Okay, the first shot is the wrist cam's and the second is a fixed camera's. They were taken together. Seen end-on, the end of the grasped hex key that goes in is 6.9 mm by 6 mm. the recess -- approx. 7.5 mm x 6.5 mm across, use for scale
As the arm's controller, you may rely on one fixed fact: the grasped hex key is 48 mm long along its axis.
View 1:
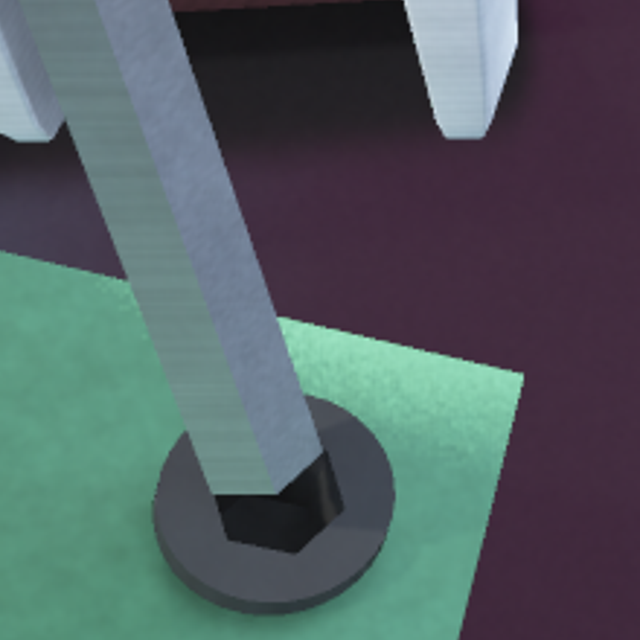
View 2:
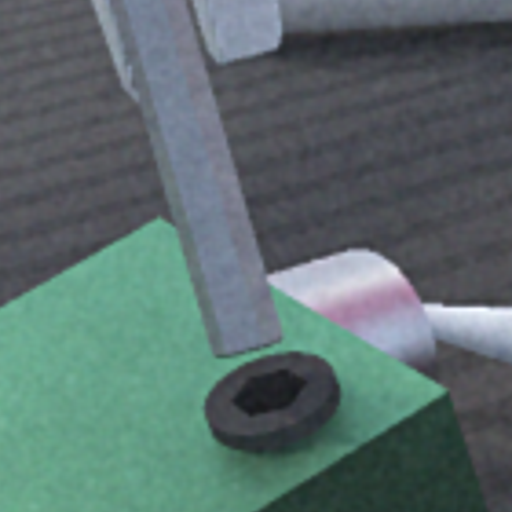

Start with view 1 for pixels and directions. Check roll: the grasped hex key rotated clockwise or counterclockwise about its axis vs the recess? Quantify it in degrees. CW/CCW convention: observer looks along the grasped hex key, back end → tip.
0°

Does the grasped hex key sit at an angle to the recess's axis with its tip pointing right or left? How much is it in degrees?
Right, 23°

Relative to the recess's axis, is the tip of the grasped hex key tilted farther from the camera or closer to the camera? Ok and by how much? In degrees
Closer, 15°

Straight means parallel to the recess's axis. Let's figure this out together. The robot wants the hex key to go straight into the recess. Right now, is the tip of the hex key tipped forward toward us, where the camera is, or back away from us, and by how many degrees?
Forward toward us, 15 degrees.
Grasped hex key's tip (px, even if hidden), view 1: (262, 457)
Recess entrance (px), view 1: (278, 494)
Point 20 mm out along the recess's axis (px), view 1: (324, 335)
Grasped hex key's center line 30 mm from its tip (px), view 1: (109, 41)
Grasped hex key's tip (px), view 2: (249, 350)
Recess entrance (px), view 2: (269, 392)
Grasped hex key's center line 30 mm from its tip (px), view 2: (159, 40)
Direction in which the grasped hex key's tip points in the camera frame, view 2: [0.27, 0.96, -0.12]
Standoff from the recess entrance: 4.1 mm
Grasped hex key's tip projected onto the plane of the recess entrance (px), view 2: (262, 386)
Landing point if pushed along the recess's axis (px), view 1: (254, 487)
